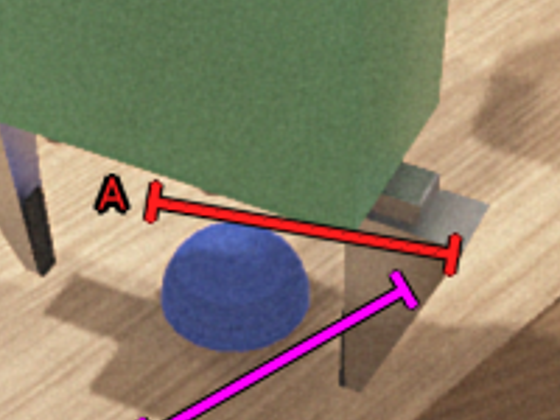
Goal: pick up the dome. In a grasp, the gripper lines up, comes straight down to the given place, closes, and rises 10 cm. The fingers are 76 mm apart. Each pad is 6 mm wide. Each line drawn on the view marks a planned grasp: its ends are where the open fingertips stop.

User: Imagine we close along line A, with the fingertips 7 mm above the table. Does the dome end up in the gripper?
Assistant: No
